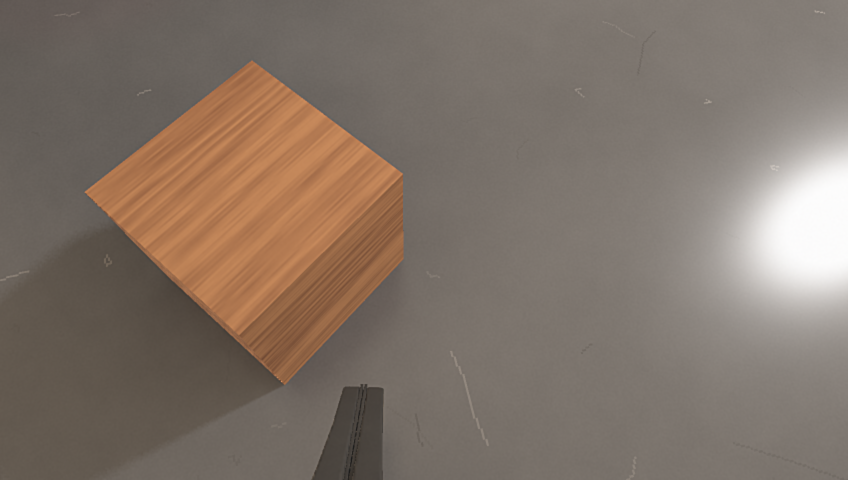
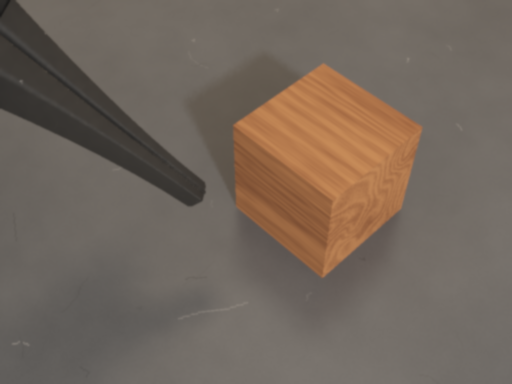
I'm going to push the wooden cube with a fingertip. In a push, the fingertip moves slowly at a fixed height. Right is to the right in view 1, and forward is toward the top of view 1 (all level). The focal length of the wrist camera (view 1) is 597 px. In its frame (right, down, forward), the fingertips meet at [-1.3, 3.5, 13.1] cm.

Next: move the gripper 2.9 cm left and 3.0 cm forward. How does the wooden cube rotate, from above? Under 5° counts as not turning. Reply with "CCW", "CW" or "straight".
CW

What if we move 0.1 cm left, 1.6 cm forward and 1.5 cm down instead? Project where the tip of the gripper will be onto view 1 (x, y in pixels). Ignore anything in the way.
[366, 342]

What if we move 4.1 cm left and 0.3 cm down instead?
[181, 399]

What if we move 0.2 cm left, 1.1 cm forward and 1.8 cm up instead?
[351, 326]

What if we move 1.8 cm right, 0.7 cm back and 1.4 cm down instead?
[443, 438]

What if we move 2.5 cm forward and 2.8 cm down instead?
[374, 326]
